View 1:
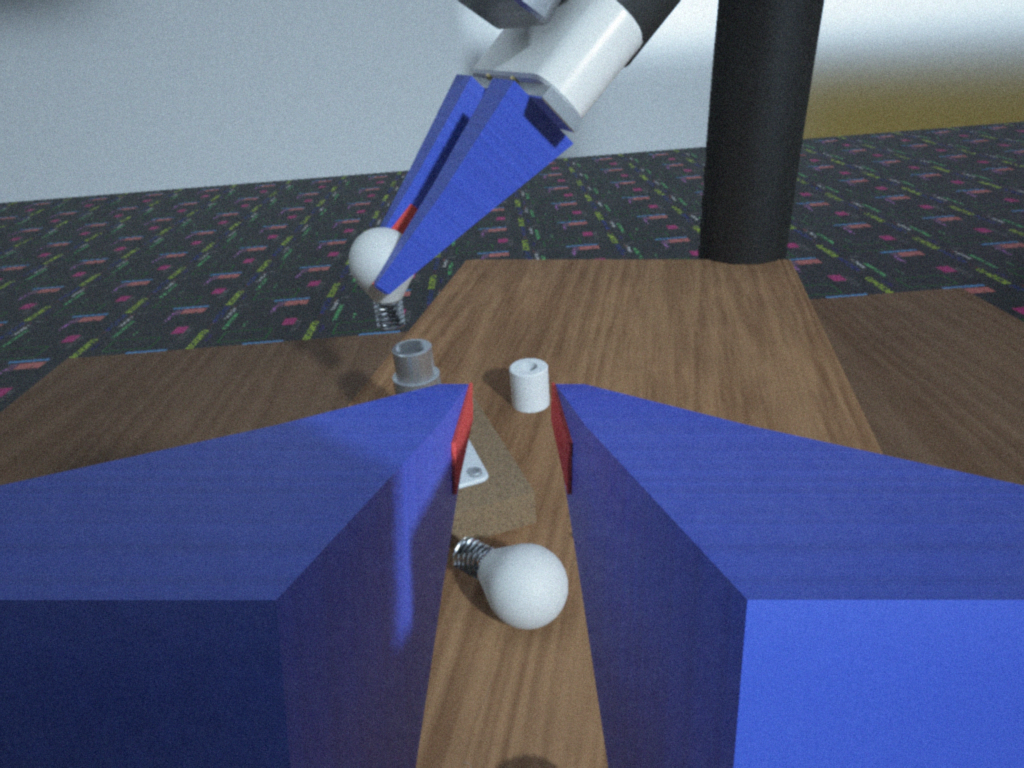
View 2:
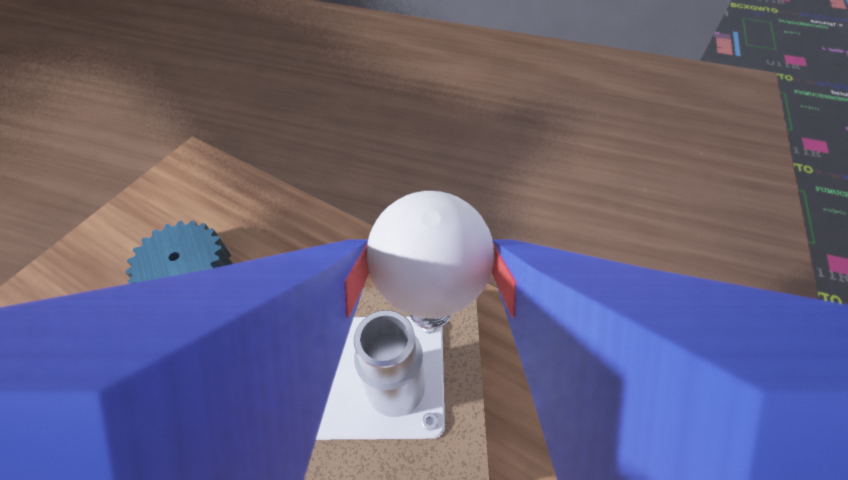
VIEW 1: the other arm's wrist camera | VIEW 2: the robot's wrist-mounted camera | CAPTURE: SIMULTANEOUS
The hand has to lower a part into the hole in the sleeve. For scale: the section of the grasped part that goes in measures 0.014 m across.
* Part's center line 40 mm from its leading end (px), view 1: (380, 244)
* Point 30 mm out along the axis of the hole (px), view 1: (402, 287)
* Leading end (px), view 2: (430, 309)
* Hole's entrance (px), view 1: (411, 347)
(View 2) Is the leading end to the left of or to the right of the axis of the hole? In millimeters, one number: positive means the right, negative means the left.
15.0
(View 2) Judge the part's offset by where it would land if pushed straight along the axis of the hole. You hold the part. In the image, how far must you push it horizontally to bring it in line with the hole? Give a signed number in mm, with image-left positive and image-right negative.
+15.0 mm
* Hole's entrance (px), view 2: (384, 337)
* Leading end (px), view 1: (391, 325)
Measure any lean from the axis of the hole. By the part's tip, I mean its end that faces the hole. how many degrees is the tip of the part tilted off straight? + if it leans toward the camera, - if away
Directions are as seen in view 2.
-2°
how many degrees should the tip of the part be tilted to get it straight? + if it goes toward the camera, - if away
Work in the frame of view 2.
+2°
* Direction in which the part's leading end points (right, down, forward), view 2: [0.00, 0.54, 0.84]
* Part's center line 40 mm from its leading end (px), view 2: (430, 236)
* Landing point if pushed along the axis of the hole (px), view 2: (430, 318)
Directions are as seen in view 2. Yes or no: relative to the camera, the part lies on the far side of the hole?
Yes
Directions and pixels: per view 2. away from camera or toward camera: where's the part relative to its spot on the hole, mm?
away from camera, 4.1 mm
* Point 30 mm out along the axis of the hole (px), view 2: (373, 290)
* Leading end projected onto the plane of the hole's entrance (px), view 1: (393, 338)
